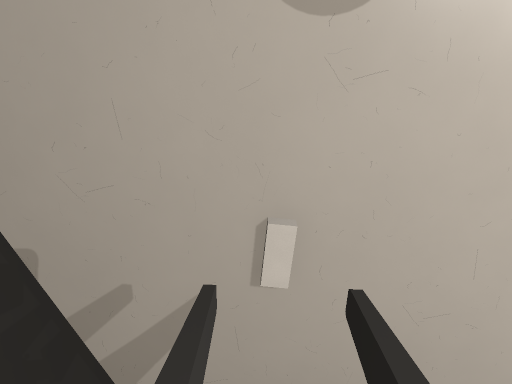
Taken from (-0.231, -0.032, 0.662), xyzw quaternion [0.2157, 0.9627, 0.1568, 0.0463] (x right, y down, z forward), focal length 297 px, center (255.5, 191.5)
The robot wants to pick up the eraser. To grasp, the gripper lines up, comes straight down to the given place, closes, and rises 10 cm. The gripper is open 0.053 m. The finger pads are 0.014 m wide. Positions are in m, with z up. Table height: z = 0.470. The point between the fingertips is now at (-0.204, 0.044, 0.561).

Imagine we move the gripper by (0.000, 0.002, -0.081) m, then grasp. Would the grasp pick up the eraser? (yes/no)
no
